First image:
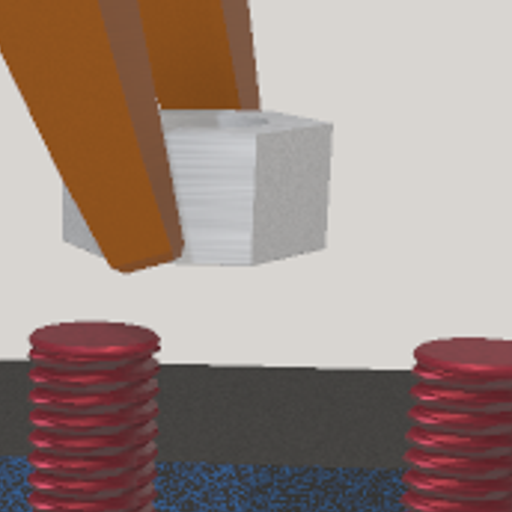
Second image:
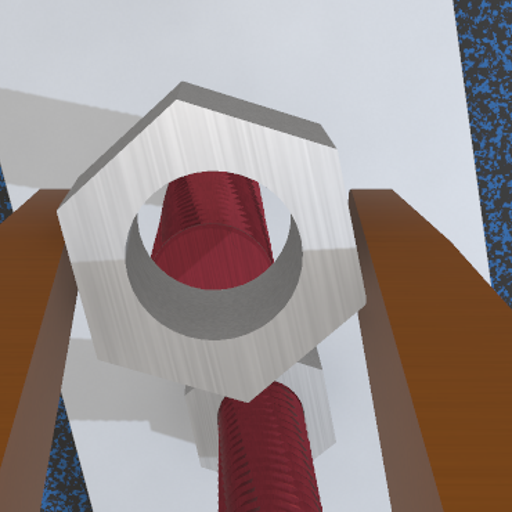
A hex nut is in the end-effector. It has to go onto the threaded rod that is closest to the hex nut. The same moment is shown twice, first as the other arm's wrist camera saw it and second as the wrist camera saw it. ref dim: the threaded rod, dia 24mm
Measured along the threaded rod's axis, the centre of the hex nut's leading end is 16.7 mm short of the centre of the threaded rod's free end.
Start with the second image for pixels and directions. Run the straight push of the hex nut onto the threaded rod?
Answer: No. Shift the hex nut 17 mm farther from the camera. Then slide it straight on.
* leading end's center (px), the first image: [192, 245]
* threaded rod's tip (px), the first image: [94, 333]
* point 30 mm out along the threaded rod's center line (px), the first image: [97, 159]
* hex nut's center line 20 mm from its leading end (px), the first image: [196, 123]
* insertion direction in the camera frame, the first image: [0.00, 0.93, 0.36]
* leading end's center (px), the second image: [214, 217]
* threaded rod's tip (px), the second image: [211, 286]
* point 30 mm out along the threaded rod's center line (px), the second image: [211, 354]
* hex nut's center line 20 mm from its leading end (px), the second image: [213, 256]
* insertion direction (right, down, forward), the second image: [0.00, -0.25, 0.97]
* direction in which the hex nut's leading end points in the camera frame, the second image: [0.00, -0.25, 0.97]
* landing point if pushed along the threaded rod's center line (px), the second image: [214, 192]
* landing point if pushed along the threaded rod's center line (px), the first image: [188, 342]
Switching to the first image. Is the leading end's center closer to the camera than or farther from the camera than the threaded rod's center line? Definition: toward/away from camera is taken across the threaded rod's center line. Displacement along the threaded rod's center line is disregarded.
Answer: closer
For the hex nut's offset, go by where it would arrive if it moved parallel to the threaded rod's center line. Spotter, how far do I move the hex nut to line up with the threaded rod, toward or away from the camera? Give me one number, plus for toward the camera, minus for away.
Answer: -6 mm
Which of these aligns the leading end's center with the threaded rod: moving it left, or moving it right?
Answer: left
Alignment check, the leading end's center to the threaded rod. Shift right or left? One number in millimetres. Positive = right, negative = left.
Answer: -16
